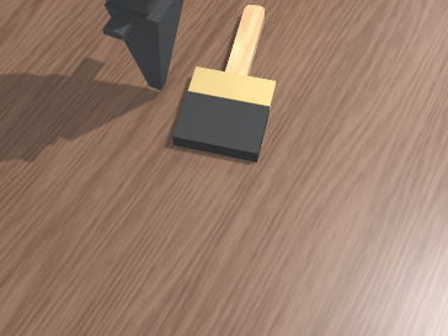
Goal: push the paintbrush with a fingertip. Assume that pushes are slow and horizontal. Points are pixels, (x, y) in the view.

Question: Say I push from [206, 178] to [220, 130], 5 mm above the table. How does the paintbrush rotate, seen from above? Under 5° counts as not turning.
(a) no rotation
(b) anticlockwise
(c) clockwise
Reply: a

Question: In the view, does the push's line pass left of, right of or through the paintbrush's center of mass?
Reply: Through it

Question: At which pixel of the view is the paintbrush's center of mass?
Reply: [232, 90]

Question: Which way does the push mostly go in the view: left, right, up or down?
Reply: up
